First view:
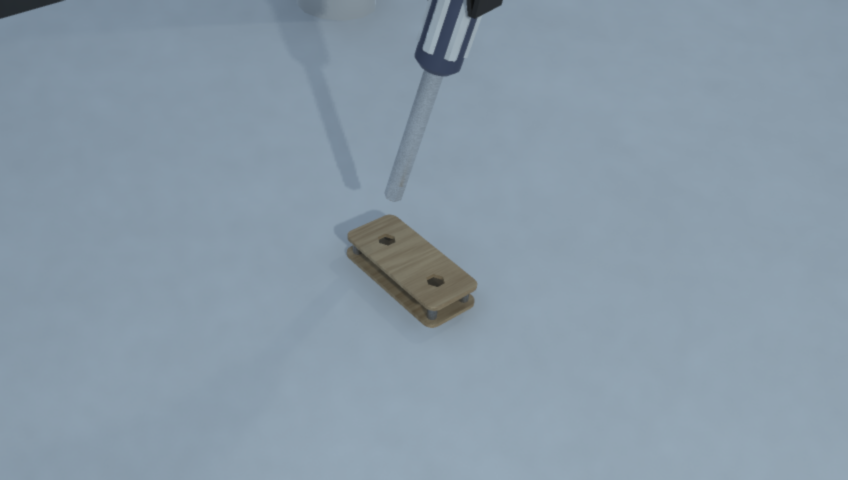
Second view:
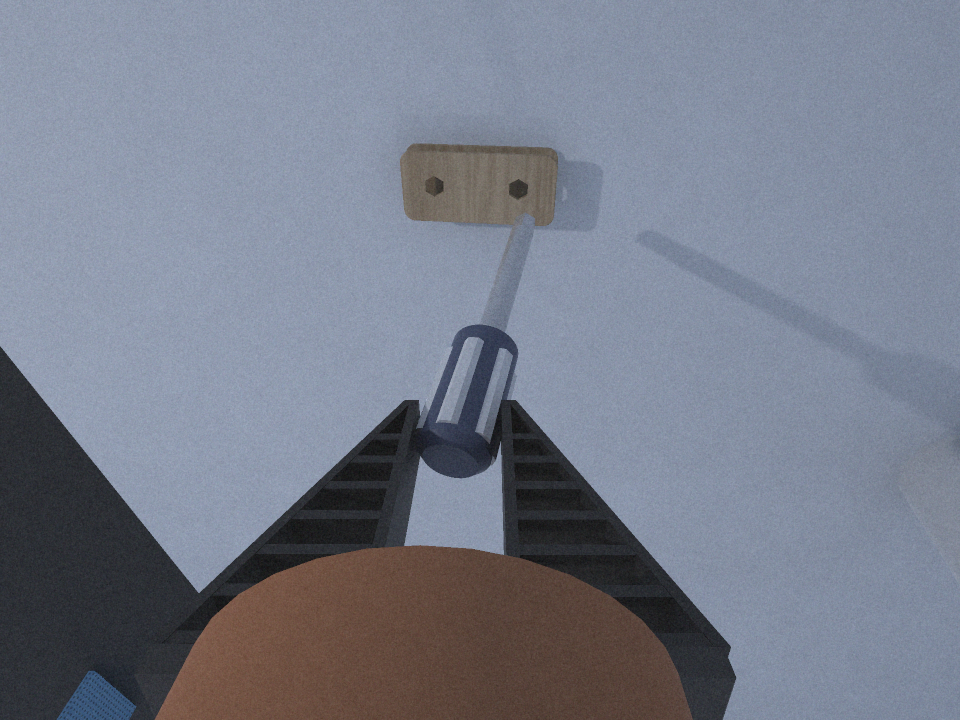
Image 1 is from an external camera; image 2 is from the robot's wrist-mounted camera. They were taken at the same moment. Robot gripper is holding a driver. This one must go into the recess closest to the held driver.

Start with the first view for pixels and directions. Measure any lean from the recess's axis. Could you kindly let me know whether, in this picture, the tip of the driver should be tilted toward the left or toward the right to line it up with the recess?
The tip should be tilted toward the right.

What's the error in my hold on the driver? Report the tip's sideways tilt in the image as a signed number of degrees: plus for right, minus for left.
-12°

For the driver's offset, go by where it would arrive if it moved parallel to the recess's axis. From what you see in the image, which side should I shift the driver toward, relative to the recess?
The left

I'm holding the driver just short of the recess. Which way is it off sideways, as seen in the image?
Right.

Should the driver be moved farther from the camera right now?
No

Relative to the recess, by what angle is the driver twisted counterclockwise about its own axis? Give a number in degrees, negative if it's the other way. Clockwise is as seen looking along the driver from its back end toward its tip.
1

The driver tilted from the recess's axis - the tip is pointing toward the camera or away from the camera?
toward

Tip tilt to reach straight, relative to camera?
2° away from the camera.
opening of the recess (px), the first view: [386, 239]
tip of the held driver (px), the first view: [392, 197]
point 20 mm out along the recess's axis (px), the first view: [389, 208]
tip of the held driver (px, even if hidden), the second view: [525, 221]
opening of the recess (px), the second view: [518, 189]
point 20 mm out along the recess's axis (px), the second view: [515, 206]
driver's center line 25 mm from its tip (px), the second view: [514, 256]
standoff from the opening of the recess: 21 mm
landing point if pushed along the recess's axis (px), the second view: [528, 203]
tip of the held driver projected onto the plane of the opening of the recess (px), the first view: [390, 230]
